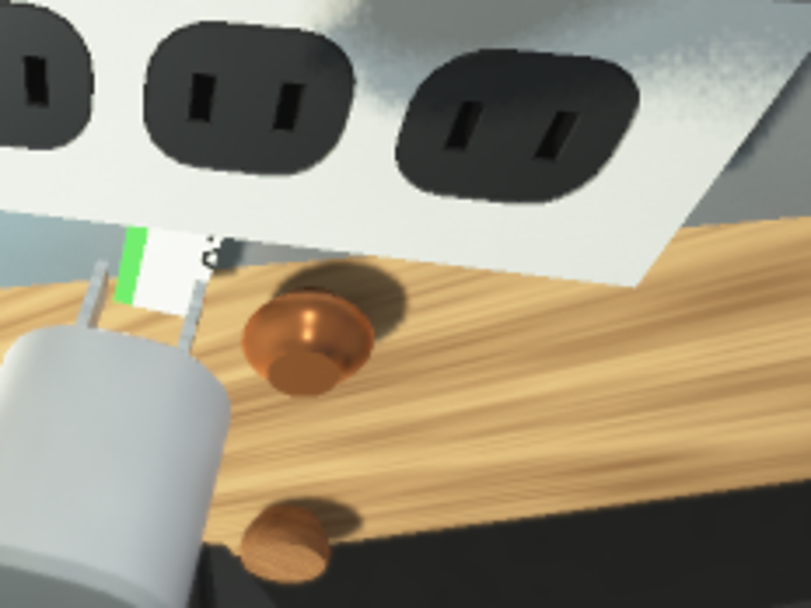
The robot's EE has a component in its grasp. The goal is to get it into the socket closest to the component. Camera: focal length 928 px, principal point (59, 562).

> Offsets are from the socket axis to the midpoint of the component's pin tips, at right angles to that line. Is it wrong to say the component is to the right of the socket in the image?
Yes
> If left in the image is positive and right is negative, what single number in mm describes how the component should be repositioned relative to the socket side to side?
-8 mm
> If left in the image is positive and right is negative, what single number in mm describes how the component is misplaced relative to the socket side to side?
+8 mm
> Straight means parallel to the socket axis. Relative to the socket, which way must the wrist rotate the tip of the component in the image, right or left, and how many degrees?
Left, 4 degrees
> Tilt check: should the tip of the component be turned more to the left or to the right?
left
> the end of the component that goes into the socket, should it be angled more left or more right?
left
